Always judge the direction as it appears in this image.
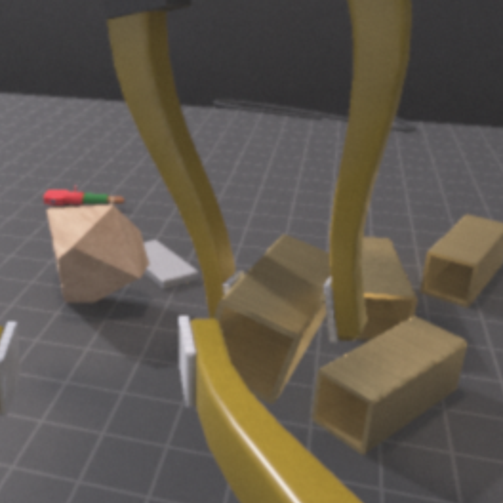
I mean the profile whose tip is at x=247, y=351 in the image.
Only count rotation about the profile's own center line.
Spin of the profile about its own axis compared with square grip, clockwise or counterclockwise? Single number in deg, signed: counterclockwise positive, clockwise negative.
-26.0
